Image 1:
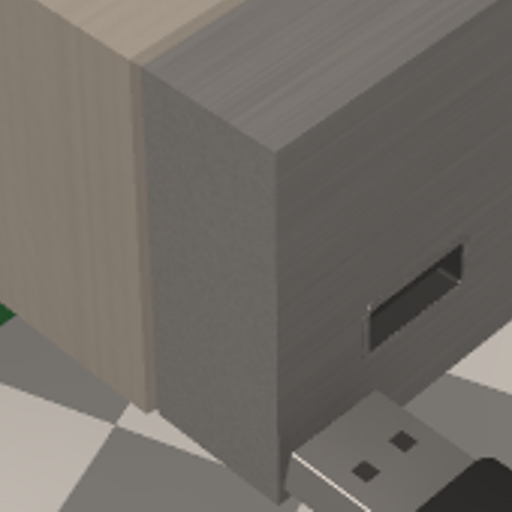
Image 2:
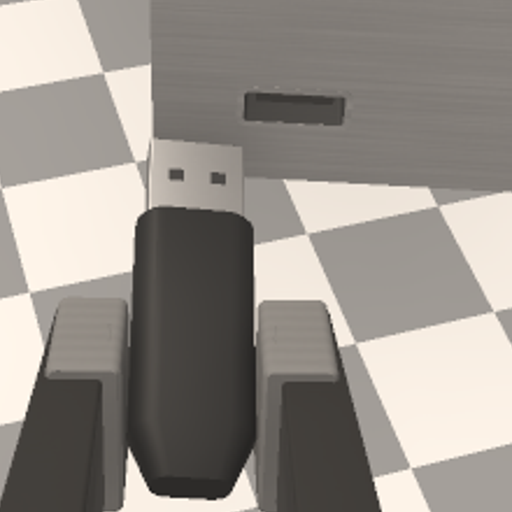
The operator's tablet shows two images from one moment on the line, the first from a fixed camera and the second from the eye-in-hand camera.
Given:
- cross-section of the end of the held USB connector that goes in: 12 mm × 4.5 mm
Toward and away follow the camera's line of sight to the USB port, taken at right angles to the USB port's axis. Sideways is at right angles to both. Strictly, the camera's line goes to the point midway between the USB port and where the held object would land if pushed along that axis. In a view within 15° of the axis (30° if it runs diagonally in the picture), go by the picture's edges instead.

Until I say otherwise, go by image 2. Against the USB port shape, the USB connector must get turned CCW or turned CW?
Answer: CCW

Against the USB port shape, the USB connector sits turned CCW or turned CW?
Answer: CW

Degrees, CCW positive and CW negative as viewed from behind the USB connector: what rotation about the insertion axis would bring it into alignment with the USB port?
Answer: 7°

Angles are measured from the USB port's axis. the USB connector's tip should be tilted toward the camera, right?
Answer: no

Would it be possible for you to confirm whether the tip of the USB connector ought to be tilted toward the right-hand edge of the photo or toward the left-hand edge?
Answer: It ought to be tilted toward the right-hand edge.

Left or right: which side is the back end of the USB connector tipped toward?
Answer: Right

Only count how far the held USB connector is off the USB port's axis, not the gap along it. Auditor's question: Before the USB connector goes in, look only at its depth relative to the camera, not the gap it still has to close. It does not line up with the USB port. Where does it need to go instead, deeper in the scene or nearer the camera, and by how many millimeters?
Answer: Nearer the camera, 8 mm

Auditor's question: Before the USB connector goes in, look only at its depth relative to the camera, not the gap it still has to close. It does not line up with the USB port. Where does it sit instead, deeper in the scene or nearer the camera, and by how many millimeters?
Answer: Deeper in the scene, 8 mm

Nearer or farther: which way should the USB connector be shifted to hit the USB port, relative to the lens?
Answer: Nearer

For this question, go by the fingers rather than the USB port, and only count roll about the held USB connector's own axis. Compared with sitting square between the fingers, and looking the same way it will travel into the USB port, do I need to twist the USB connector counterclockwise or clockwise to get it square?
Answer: counterclockwise

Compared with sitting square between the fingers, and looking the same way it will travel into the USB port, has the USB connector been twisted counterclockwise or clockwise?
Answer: clockwise

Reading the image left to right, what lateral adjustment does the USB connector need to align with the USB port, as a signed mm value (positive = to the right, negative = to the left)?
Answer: +12 mm

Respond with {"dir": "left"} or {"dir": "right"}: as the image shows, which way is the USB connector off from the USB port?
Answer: {"dir": "left"}

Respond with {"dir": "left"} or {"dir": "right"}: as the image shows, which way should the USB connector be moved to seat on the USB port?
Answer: {"dir": "right"}
